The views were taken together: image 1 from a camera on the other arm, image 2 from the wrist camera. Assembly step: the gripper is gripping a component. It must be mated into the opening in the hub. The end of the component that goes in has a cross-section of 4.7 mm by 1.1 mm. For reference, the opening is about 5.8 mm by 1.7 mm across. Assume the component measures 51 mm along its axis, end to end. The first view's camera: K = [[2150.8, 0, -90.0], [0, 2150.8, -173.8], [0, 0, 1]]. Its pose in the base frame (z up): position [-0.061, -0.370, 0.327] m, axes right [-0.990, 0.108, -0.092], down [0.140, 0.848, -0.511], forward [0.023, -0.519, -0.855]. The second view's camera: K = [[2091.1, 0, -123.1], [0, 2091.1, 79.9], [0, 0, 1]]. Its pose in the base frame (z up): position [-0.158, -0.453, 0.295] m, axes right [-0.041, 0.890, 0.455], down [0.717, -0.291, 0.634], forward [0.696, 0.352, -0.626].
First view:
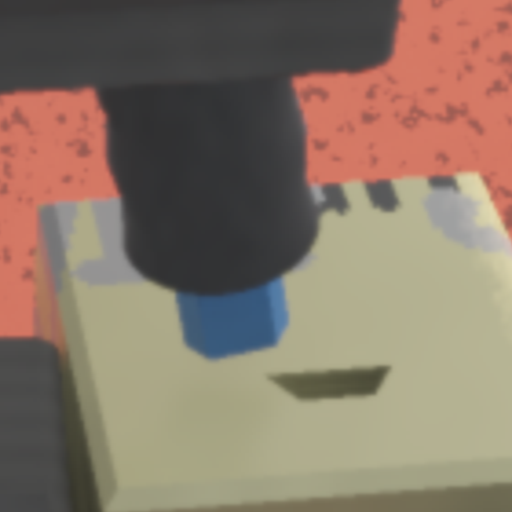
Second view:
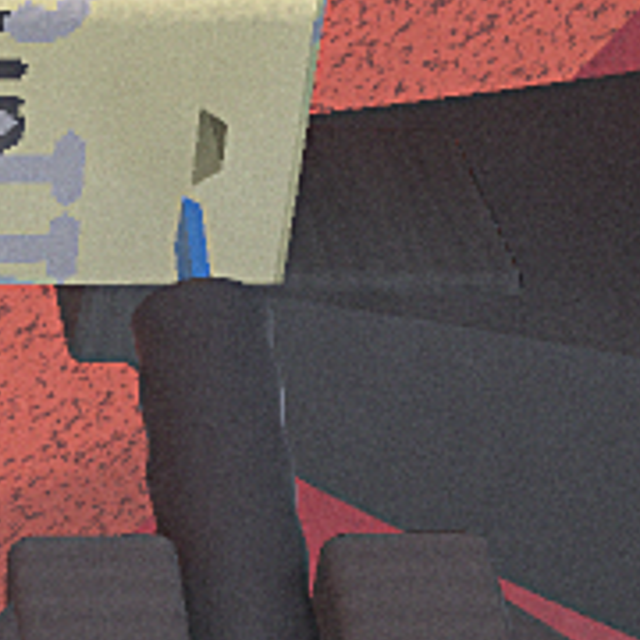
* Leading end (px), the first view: (240, 345)
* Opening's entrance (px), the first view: (332, 384)
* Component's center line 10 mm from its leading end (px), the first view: (211, 176)
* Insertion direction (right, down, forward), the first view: [0.01, 0.85, 0.53]
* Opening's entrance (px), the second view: (210, 147)
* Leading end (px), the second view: (188, 220)
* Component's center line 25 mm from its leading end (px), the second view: (238, 620)
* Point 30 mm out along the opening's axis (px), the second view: (300, 562)
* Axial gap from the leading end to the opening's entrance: 2 mm
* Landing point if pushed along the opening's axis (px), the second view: (184, 201)
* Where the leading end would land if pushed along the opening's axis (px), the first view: (237, 372)
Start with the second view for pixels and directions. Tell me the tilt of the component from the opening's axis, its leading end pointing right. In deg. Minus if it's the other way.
3
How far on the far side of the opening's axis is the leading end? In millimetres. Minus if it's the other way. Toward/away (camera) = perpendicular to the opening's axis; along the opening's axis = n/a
4
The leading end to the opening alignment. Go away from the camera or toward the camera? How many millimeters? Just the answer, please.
Toward, 4 mm
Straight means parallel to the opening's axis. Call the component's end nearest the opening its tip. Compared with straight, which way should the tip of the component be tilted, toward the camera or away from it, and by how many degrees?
Away from the camera, 11°
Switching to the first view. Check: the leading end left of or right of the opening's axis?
Left
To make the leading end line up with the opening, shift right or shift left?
Right
